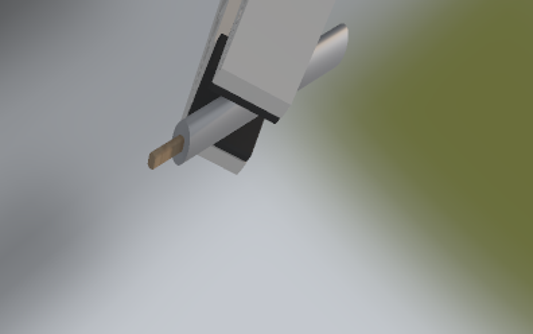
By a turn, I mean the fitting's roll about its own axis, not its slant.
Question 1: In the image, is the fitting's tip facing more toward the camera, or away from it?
Toward

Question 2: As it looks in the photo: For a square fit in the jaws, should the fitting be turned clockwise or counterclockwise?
Clockwise

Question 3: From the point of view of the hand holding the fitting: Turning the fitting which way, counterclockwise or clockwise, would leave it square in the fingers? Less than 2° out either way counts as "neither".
Counterclockwise
